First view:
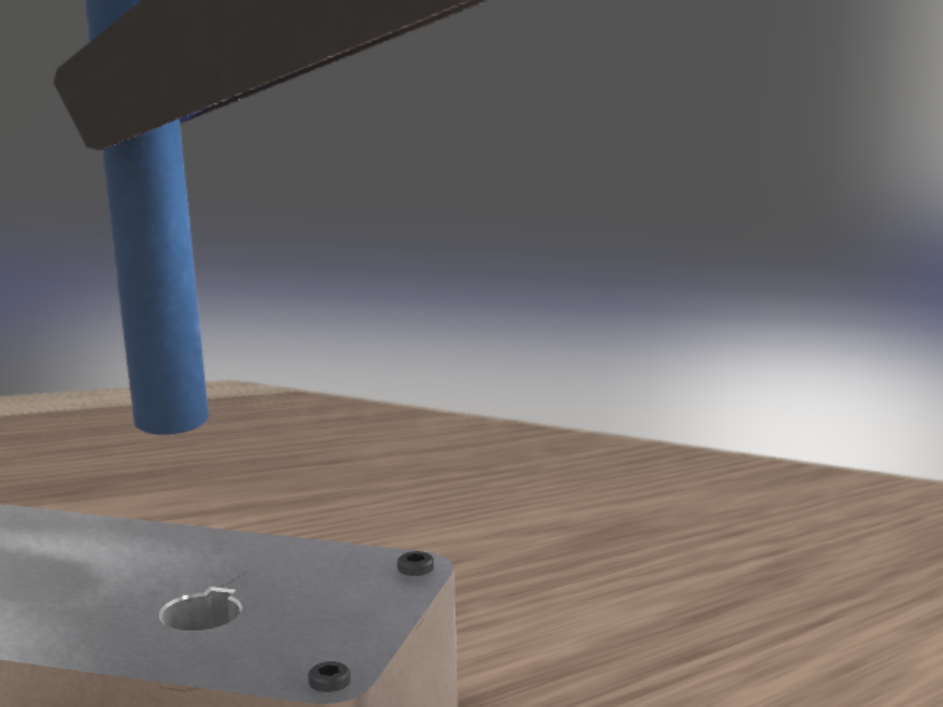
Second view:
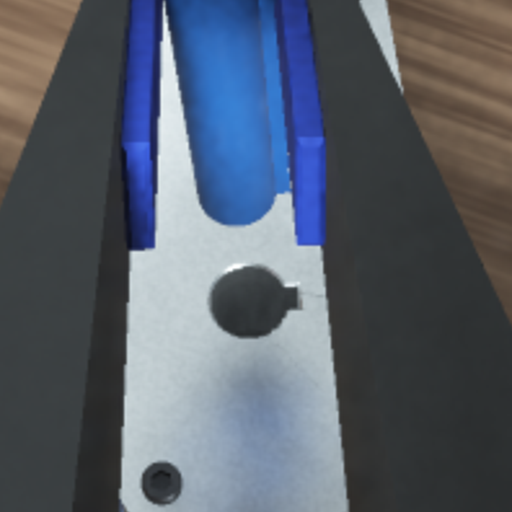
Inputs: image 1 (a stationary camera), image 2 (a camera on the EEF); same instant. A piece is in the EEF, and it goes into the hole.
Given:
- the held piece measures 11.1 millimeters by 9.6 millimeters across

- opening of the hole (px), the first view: [200, 611]
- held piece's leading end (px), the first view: [171, 421]
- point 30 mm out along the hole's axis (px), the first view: [183, 401]
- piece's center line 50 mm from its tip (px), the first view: [129, 32]
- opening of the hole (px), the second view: [248, 300]
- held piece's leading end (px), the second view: [237, 192]
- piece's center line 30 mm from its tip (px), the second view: [219, 56]
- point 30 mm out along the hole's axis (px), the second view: [246, 192]
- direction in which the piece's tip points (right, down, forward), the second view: [0.10, 0.58, 0.81]
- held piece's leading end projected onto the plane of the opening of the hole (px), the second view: [240, 291]
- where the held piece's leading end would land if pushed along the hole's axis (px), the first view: [187, 613]

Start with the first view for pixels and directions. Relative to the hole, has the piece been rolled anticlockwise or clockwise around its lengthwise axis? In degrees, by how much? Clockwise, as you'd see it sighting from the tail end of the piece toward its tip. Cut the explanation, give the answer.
anticlockwise, 3°

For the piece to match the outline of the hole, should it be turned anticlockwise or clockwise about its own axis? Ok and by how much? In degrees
clockwise, 3°

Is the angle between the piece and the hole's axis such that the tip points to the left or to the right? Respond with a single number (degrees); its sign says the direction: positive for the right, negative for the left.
1

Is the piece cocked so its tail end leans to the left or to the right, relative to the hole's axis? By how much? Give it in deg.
left, 1°

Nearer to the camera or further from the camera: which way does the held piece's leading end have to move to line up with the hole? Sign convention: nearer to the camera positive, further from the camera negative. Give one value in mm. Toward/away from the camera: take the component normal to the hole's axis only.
0

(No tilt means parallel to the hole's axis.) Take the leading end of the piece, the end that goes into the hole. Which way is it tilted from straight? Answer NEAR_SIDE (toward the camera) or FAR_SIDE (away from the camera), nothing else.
FAR_SIDE

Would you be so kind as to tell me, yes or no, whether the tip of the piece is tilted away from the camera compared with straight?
Yes

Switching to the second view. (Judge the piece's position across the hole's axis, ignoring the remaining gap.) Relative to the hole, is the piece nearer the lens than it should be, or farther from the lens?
Farther

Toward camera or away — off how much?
1 mm away from the camera.
